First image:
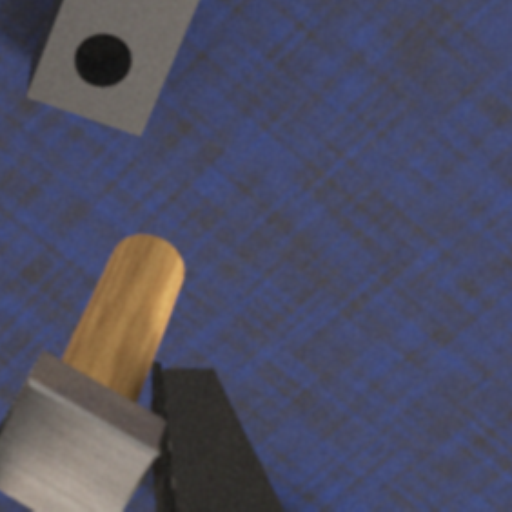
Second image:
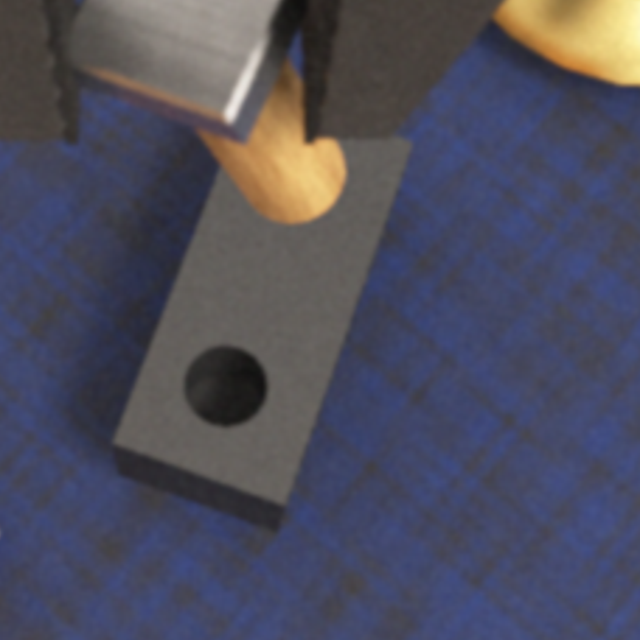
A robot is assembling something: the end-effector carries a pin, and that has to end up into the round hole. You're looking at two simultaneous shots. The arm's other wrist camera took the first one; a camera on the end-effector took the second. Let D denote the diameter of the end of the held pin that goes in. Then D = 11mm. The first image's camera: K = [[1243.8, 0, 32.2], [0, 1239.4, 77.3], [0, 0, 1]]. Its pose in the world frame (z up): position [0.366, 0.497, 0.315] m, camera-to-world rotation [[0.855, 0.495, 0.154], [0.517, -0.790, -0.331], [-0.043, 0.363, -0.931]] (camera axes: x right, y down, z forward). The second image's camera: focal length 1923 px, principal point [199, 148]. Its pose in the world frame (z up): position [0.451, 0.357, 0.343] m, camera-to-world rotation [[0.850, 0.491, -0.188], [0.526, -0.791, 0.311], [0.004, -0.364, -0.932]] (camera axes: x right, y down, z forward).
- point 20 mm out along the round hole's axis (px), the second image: [228, 350]
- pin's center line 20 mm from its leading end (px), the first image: [115, 342]
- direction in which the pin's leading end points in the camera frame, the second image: [0.25, 0.33, 0.91]
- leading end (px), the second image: [293, 173]
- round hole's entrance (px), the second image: [225, 385]
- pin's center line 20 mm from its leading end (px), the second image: [250, 107]
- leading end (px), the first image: [147, 266]
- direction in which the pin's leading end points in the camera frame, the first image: [0.29, -0.37, 0.88]
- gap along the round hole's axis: 88.9 mm
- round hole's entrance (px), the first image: [103, 60]

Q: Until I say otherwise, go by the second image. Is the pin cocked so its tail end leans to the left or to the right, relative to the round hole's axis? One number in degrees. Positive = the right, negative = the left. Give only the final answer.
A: -15

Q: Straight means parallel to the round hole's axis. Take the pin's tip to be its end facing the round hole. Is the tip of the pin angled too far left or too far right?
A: Too far right
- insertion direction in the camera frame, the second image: [0.00, 0.36, 0.93]

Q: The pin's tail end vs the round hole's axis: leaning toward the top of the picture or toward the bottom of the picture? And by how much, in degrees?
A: 1 degree down

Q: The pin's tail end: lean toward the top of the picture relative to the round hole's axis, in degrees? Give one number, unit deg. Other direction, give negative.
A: -1

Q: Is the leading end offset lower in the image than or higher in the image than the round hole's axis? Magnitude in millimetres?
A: 0.5 mm higher
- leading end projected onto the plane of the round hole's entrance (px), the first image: [129, 58]
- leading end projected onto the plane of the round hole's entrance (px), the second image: [263, 382]

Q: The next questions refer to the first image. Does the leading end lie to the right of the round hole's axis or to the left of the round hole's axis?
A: right
